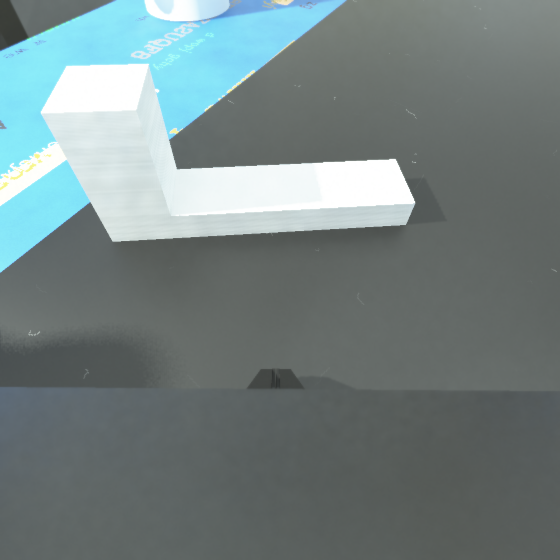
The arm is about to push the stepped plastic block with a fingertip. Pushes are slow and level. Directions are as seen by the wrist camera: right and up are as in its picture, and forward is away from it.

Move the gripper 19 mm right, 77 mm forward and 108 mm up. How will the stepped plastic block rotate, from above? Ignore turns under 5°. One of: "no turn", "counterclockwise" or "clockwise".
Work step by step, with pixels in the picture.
The push goes from [275, 373] to [310, 144].
In the picture, it goes mostly up.
The center of mass is at [208, 179]. Projected to the push's height, it's at [212, 199].
The push's line passes right of the center of mass.
Pushing up, right of the center of mass, turns it counterclockwise.
Answer: counterclockwise
